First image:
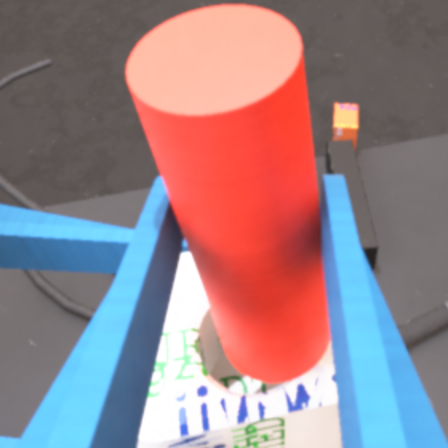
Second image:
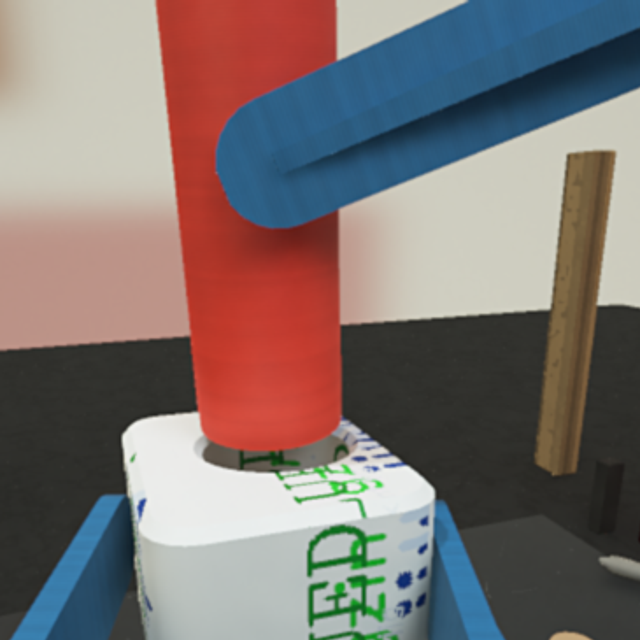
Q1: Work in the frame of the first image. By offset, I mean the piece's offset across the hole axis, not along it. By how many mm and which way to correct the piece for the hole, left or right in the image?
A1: 6 mm left
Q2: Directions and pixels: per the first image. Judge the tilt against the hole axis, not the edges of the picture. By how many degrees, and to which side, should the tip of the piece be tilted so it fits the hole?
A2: 6° to the left
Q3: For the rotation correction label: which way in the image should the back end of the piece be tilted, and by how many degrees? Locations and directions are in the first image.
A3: Right, 6°
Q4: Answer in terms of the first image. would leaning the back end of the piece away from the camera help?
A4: no
